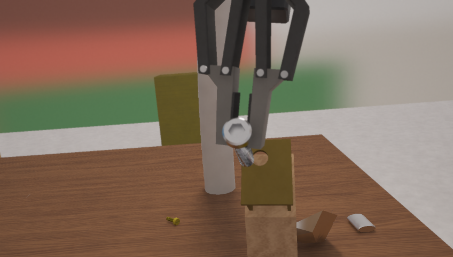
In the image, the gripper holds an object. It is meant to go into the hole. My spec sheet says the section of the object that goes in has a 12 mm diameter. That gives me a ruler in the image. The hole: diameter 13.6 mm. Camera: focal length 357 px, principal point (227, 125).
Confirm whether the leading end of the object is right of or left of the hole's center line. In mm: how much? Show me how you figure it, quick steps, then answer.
Tip at (246, 160), hole at (259, 157)
Gap along the axis ≈ 6.0 mm
Pushed straight in, it lands at (247, 162)
Its miss has a component of 12.9 px left
Scale that way ≈ 1.23 px/mm
Offset = 12.9 / 1.23 = 10.5 mm
=> left, 10.5 mm
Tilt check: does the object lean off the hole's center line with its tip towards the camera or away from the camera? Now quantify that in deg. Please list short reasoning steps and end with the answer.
Tip at (246, 160)
50 mm back along its center line: (239, 139)
If it were straight, that would be at (237, 135)
The difference has a component of 4.5 px towards the camera
At about 1.36 px/mm, that's 4.5 / 1.36 = 3.3 mm
Its back end leans asin(3.3 / 50) = 4° that way, so its tip points away from the camera
=> away, 4°
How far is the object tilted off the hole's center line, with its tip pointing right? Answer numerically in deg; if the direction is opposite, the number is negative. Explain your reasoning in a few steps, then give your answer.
Tip at (246, 160)
50 mm back along its center line: (239, 139)
If it were straight, that would be at (237, 135)
The difference has a component of 0.8 px right
At about 1.48 px/mm, that's 0.8 / 1.48 = 0.5 mm
Its back end leans asin(0.5 / 50) = 1° that way, so its tip points left
=> -1
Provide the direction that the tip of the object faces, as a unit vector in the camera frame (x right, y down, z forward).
[0.14, 0.36, 0.92]
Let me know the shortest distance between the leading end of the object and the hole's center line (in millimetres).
10.5 mm
